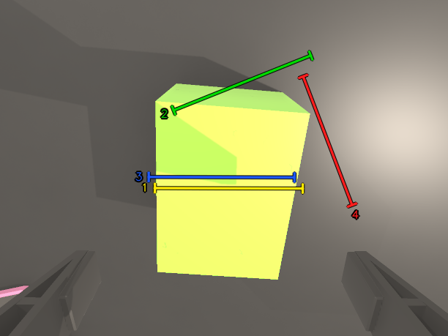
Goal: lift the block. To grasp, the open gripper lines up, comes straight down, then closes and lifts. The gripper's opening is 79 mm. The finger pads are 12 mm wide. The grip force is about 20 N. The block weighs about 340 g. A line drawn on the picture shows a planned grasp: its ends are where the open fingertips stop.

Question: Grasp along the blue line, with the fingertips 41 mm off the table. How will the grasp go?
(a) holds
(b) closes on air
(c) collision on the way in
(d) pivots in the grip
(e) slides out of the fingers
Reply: a
